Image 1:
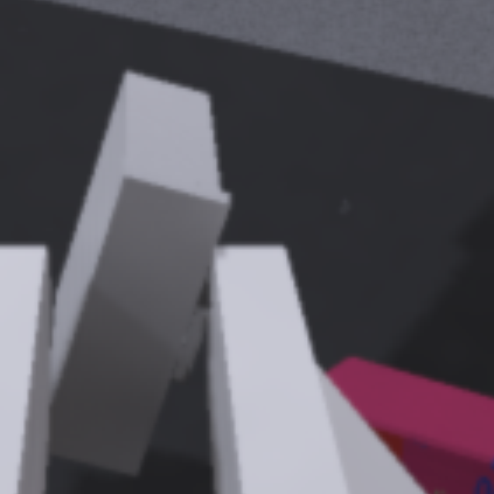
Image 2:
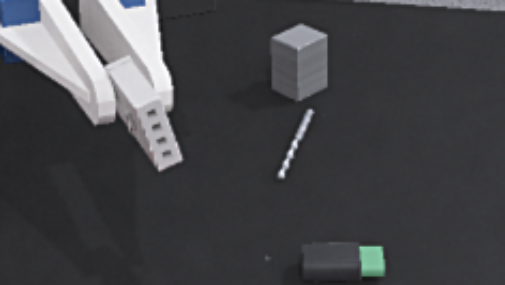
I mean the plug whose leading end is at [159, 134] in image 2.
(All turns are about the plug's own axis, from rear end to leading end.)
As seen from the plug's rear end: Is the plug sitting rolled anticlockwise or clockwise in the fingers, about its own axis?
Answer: Clockwise

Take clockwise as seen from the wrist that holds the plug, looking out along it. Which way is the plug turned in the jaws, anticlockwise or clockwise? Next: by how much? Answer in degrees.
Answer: Clockwise, 17 deg

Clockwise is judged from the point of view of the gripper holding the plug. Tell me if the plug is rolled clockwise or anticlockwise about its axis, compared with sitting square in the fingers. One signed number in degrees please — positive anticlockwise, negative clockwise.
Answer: -17
